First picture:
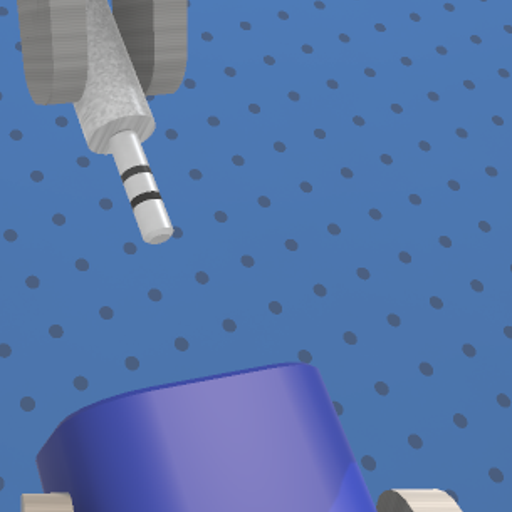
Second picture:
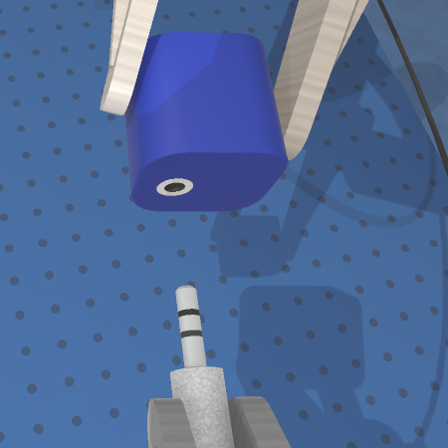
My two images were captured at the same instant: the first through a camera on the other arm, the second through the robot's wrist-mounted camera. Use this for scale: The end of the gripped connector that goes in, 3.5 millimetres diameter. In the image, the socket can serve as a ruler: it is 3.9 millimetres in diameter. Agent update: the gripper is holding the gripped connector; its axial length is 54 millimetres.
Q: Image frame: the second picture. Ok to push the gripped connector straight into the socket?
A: Yes. It's lined up and straight, so push it straight in.
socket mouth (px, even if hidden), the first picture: (218, 406)
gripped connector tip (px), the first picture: (160, 239)
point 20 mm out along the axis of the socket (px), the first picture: (158, 233)
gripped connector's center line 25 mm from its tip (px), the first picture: (94, 61)
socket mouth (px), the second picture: (174, 187)
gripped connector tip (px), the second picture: (185, 287)
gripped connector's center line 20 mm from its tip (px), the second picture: (201, 410)
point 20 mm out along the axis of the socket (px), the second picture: (186, 291)
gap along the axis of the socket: 19.3 mm
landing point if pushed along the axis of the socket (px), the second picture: (174, 187)
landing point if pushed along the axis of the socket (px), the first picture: (218, 406)
